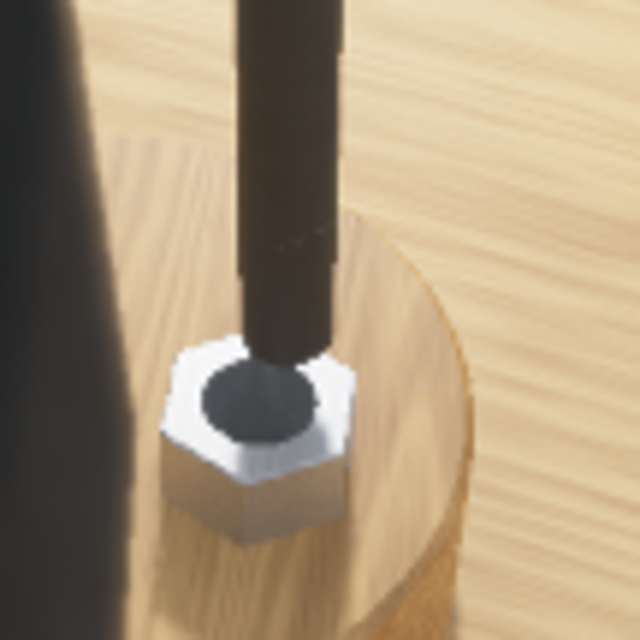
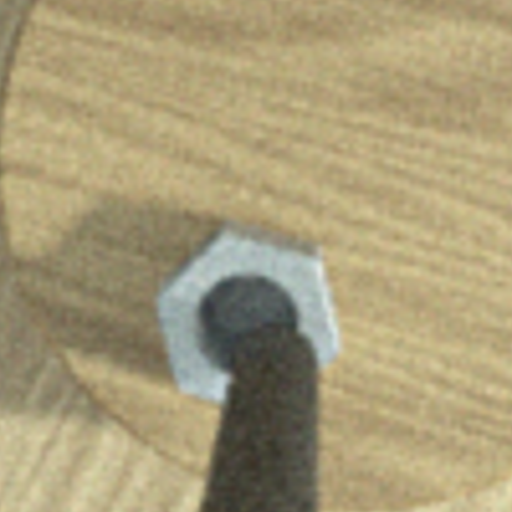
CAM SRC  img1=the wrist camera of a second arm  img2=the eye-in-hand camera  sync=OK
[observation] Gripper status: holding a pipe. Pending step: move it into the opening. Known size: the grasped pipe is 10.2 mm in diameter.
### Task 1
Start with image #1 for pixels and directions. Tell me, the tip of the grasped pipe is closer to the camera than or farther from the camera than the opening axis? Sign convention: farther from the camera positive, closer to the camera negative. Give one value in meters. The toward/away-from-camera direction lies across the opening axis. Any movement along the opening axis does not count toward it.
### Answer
0.0042
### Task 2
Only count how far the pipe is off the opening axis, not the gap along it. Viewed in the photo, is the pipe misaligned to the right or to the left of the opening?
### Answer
Right
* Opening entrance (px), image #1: [259, 400]
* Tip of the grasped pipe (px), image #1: [286, 332]
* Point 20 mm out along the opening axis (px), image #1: [263, 271]
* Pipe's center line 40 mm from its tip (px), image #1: [288, 45]
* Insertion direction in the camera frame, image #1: [-0.04, 0.55, 0.84]
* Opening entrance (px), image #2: [246, 326]
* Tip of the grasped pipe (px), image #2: [275, 366]
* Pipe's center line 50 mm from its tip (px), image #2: [263, 471]
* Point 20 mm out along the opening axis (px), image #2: [237, 362]
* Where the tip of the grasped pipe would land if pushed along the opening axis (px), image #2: [277, 354]
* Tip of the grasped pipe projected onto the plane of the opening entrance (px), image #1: [285, 372]
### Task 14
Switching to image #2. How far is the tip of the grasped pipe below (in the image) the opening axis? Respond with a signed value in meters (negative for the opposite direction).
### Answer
0.0034
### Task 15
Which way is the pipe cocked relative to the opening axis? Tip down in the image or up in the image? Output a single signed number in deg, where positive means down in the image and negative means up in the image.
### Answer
1
